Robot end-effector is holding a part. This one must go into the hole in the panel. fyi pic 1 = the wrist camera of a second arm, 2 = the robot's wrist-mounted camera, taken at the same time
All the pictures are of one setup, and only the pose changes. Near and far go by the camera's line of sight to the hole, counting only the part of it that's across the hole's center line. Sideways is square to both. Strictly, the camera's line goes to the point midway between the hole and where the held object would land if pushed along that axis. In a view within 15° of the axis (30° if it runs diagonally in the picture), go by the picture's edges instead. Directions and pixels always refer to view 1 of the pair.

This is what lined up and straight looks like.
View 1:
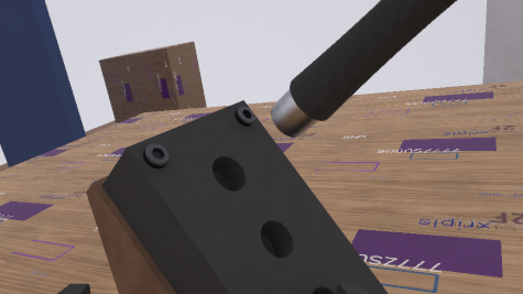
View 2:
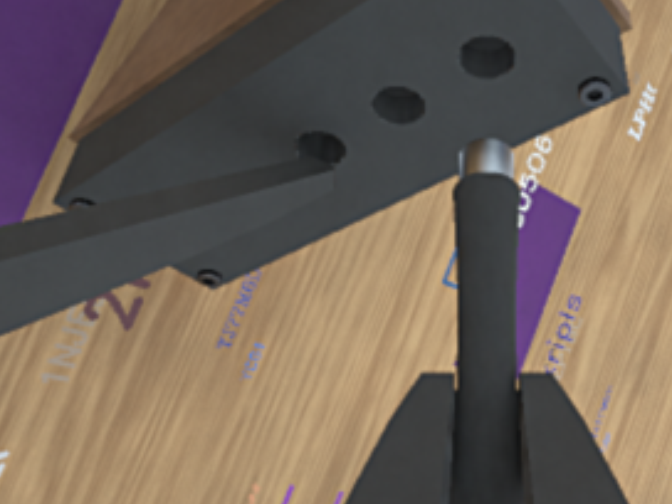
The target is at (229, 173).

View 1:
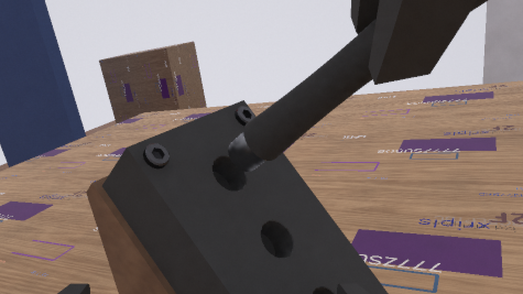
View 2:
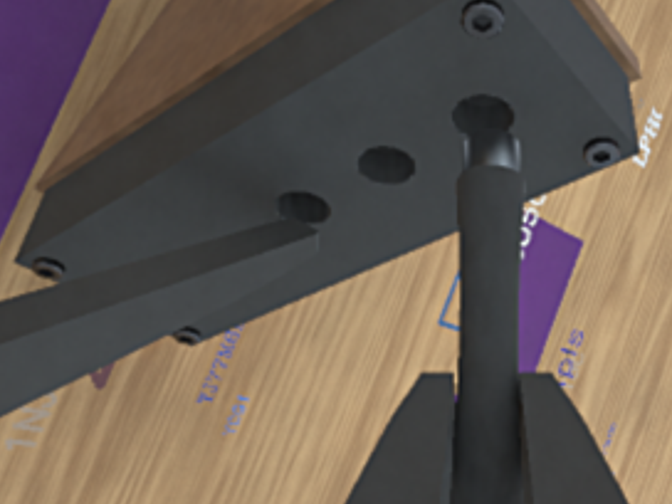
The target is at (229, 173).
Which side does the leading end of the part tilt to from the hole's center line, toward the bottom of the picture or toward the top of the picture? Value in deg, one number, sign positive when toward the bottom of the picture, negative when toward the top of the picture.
-3.4
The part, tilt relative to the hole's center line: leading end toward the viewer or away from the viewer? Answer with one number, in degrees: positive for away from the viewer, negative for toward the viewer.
-2.1
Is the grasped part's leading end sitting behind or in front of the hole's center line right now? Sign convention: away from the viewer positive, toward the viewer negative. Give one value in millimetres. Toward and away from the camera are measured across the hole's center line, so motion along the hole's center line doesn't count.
1.1
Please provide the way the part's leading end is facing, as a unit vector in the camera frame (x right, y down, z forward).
[-0.55, 0.41, 0.73]

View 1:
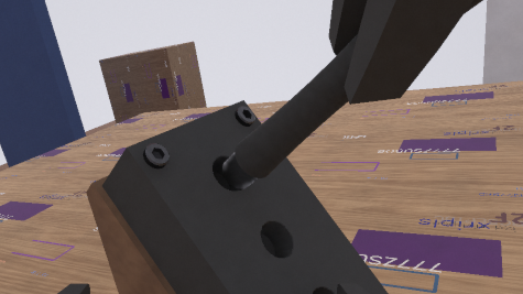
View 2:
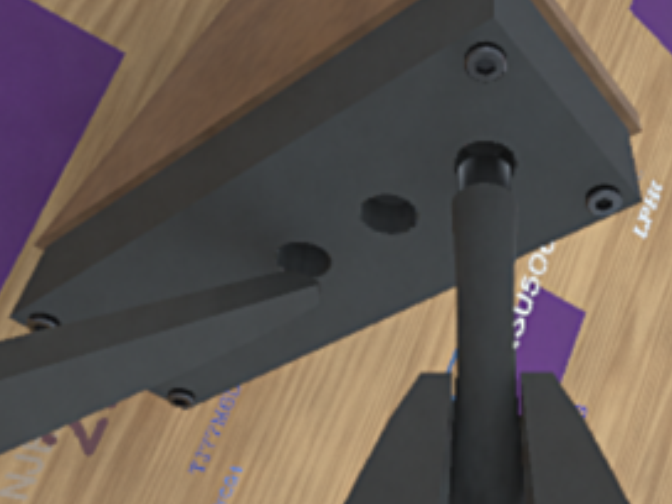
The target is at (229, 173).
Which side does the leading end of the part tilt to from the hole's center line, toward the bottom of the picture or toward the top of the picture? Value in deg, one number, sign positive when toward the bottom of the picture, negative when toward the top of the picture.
0.0
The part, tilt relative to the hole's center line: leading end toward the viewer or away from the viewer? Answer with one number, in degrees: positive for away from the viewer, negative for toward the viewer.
-0.7
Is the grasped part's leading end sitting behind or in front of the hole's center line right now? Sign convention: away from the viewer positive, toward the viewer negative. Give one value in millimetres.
1.3
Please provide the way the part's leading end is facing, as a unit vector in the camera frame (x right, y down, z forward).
[-0.50, 0.44, 0.74]

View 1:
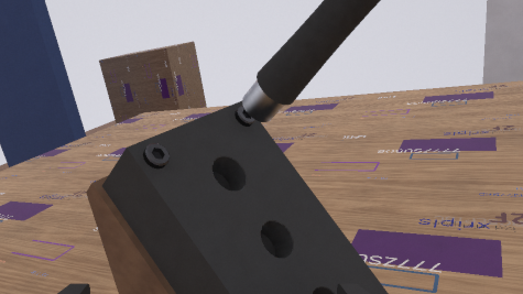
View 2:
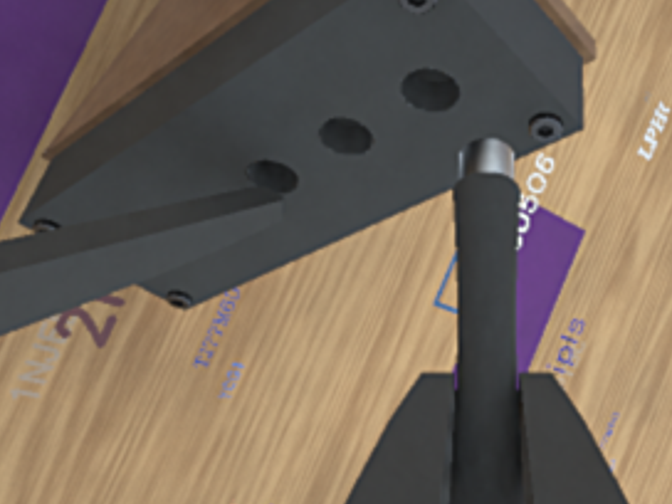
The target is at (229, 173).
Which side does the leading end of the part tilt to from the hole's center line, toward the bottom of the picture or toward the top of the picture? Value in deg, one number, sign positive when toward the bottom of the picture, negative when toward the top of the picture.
2.2
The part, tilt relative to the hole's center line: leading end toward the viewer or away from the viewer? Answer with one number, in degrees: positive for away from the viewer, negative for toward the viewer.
-2.7
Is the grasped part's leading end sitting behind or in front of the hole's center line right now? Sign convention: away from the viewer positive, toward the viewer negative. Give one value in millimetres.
9.0
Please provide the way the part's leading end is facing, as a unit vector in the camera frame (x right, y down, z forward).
[-0.49, 0.49, 0.72]
